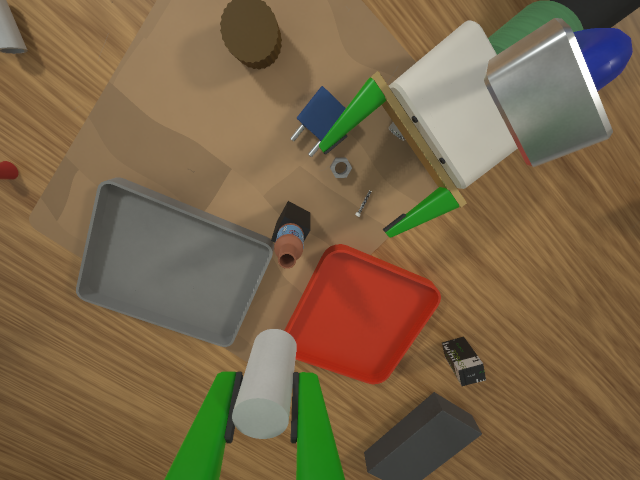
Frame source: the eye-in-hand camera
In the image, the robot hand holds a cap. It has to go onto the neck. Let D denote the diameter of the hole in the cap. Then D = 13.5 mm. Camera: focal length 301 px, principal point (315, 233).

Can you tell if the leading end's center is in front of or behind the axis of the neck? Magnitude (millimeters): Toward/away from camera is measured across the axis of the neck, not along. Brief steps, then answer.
Leading end at (275, 345), neck at (287, 260)
Gap along the axis ≈ 77.0 mm
Pushed straight on, it lands at (287, 260)
Its miss has a component of 0.0 px away from the viewer
Scale that way ≈ 1.41 px/mm
Offset = 0.0 / 1.41 = 0.0 mm
So: 0.0 mm
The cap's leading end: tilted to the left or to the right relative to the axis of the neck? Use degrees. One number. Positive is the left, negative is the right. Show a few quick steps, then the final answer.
Leading end at (275, 345)
30 mm back along its center line: (261, 415)
If it were straight, that would be at (265, 415)
The difference has a component of 4.3 px to the left
At about 3.29 px/mm, that's 4.3 / 3.29 = 1.3 mm
Its tail end leans asin(1.3 / 30) = 2° that way, so its leading end points to the right
So: -2
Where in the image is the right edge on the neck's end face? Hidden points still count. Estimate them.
(296, 261)
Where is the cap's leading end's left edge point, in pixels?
(254, 342)
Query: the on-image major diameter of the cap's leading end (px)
43 px
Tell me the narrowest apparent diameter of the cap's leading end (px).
34 px
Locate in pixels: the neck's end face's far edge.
(285, 268)
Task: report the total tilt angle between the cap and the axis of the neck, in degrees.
2°
